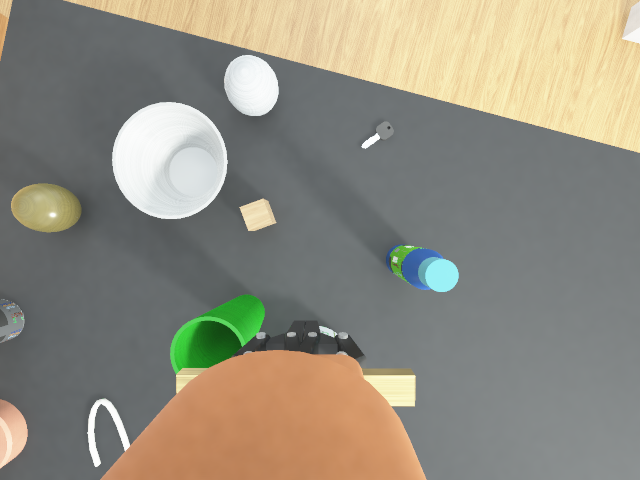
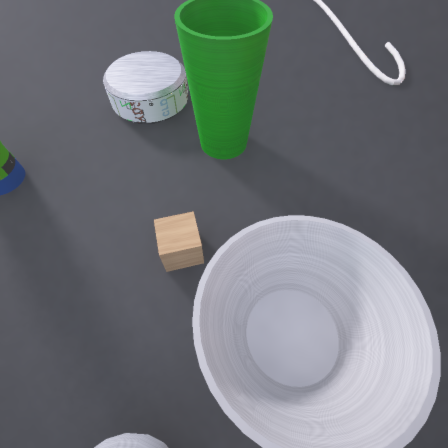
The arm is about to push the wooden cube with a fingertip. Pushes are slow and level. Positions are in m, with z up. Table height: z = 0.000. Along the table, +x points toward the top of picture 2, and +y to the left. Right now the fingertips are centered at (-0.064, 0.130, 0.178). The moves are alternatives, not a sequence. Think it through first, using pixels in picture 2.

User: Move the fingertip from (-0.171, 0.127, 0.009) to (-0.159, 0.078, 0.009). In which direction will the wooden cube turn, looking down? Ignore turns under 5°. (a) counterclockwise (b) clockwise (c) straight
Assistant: Center of mass: (179, 242)
Path: (100, 276) to (170, 260)
Looking along the push, its line passes 0.010 m right of the center of mass.
Pushing on the right turns it counterclockwise.
Answer: a

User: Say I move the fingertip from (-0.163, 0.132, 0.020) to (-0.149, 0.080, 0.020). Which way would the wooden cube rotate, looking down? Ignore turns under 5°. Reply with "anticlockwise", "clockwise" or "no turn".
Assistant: Center of mass: (179, 242)
Path: (89, 258) to (165, 242)
The line of the push goes through the center of mass.
That leaves almost no lever to turn it.
Answer: no turn
